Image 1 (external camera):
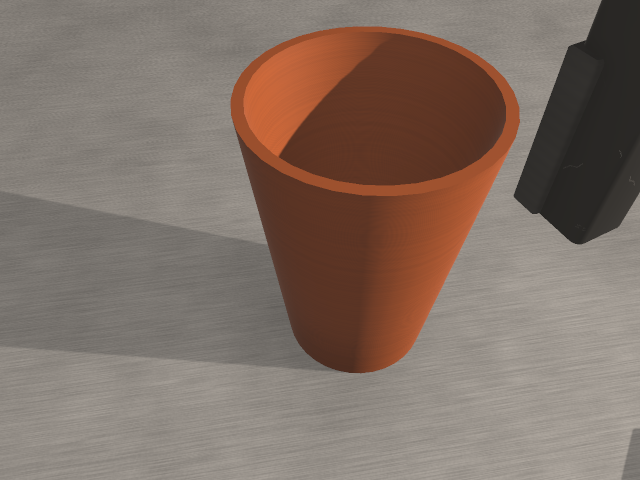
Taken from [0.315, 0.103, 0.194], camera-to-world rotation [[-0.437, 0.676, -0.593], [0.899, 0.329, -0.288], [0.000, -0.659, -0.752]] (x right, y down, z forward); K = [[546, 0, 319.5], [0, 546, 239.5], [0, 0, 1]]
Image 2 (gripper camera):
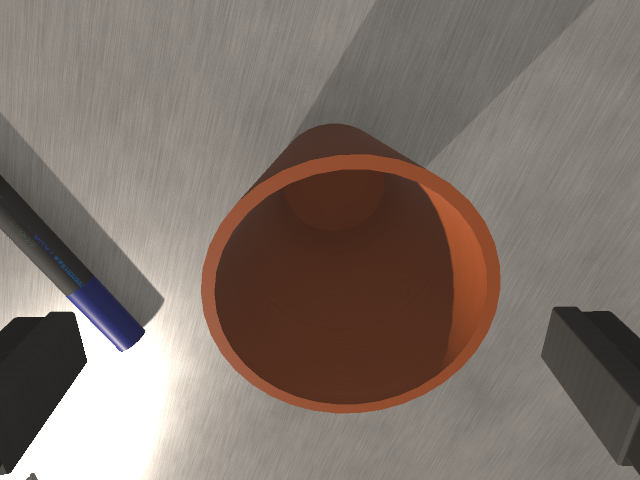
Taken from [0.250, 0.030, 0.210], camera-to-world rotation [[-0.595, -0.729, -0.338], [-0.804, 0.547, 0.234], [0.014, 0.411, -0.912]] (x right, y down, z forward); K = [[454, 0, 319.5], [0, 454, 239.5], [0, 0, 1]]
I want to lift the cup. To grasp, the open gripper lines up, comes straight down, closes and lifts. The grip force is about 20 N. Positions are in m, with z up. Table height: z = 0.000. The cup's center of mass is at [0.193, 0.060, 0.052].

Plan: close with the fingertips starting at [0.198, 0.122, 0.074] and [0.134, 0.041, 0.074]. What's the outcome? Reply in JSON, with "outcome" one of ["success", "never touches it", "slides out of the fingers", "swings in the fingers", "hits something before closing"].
{"outcome": "slides out of the fingers"}
